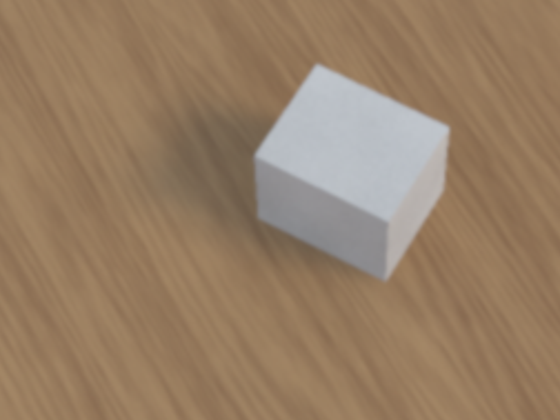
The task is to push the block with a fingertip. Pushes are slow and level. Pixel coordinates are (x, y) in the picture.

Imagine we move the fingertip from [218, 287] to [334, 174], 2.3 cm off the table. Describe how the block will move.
It slides along with almost no turn.
